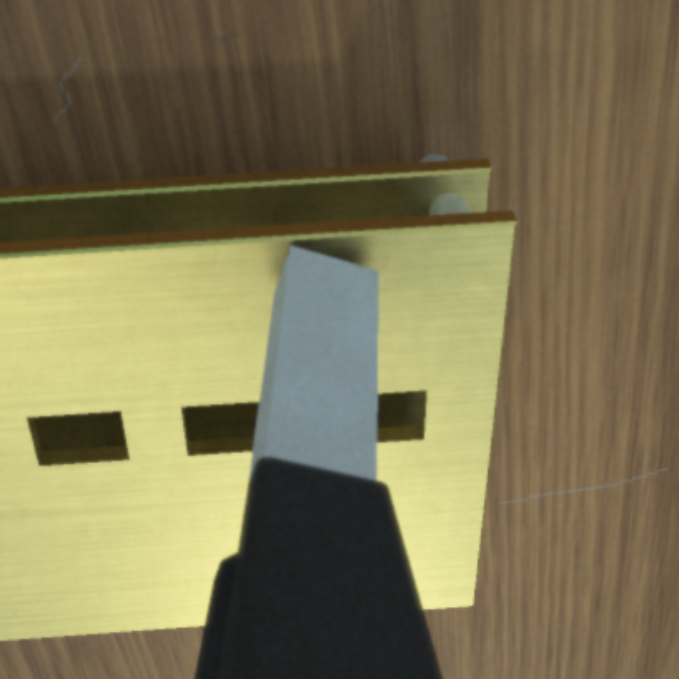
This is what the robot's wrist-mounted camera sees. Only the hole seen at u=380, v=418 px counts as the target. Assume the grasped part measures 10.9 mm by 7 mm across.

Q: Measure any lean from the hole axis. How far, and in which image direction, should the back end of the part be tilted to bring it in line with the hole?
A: 8° to the right
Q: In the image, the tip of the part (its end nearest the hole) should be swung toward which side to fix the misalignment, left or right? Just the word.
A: left
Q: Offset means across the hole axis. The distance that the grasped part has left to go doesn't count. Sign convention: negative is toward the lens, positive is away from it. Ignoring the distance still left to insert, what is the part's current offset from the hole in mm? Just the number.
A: -24
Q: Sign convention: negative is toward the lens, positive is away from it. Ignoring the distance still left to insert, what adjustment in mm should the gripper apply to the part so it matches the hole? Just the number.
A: 24
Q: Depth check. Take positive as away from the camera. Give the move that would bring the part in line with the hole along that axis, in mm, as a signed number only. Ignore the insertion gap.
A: +24
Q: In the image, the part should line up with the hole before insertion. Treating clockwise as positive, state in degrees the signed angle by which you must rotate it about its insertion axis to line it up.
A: -19°
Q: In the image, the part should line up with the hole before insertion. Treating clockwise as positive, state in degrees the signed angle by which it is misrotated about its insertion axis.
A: +19°
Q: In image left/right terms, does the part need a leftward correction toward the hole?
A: No
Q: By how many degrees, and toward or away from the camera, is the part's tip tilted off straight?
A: 2 degrees, toward the camera.
